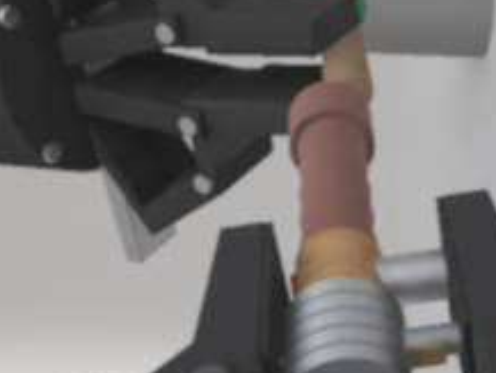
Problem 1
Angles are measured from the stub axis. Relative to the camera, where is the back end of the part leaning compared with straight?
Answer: Away from the camera

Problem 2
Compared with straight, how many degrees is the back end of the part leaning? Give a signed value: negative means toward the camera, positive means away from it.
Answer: +6.9°

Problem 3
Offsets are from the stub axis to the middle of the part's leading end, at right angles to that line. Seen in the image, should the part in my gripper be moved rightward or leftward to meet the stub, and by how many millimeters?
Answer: Rightward, 4.2 mm
